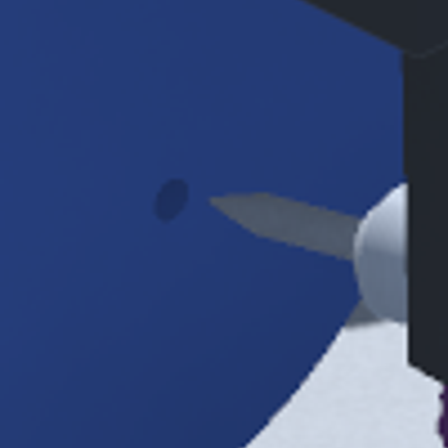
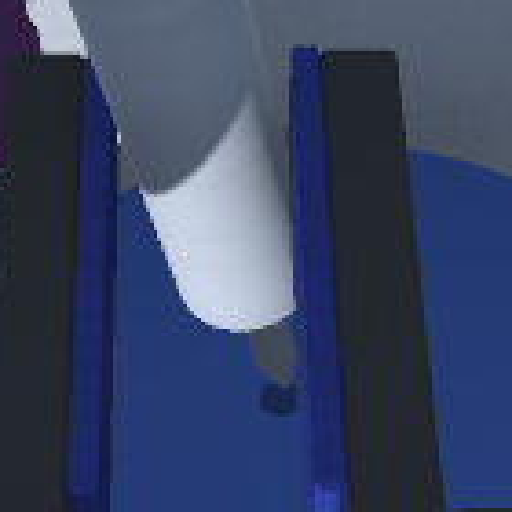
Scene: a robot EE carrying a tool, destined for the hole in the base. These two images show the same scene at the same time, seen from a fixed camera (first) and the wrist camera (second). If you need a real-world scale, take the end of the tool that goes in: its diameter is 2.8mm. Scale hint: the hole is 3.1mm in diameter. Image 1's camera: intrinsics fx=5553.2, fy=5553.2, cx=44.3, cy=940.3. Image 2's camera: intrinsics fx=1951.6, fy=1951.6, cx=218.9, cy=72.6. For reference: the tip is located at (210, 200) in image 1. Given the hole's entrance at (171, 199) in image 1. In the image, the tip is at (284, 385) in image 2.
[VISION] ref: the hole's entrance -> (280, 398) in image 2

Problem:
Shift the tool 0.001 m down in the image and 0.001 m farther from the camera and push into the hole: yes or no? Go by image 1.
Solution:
No. Swing the tool's tail end 11° down in the image and 4° closer to the camera, pivoting on its tip. Then make that move, and slide it straight in.
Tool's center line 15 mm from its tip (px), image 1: (387, 248)
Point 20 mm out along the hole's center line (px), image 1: (370, 308)
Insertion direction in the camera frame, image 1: [-0.64, -0.44, 0.62]
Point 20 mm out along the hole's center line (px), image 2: (287, 229)
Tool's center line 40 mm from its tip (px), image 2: (173, 42)
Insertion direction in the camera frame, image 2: [0.00, 0.68, 0.73]
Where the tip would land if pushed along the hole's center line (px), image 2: (283, 419)
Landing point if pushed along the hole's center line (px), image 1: (169, 177)
